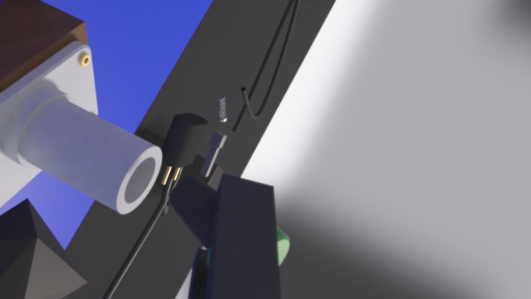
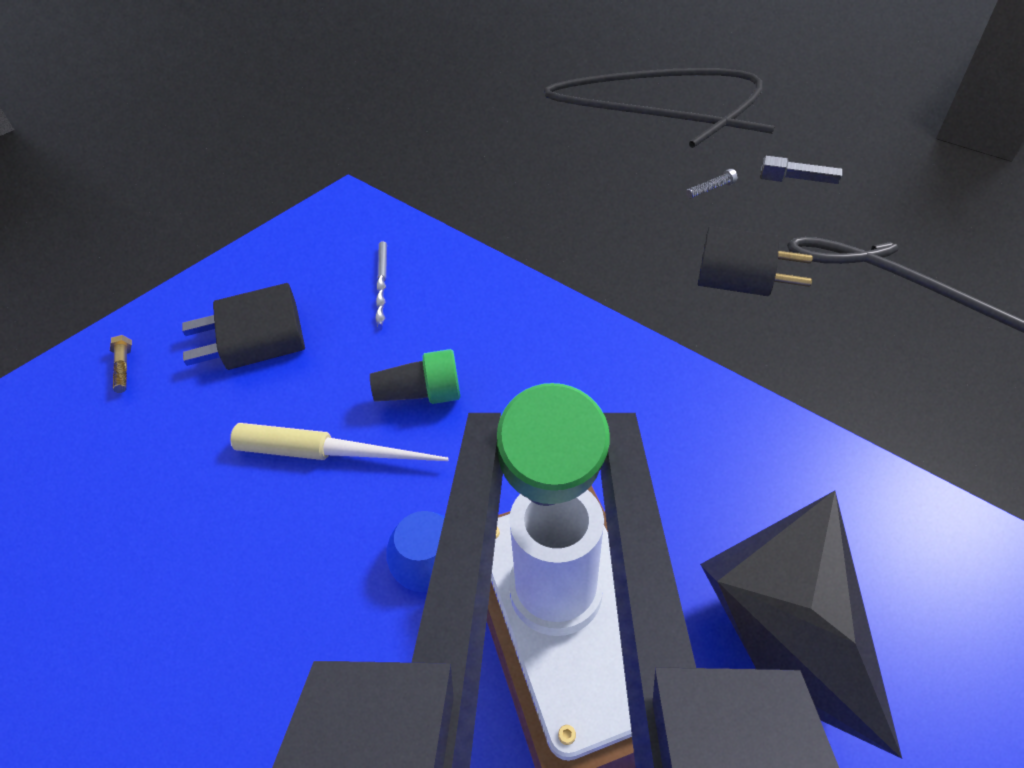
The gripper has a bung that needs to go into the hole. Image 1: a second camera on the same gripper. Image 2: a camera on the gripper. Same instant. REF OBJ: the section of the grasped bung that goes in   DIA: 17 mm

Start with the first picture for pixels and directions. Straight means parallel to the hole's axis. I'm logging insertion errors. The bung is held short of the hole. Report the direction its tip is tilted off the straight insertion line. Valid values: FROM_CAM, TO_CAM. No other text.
FROM_CAM
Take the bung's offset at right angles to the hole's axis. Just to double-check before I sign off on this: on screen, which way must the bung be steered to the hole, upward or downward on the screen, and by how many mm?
Downward, 3.7 mm
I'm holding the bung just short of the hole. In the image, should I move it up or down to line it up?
down
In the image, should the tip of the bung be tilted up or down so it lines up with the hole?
down
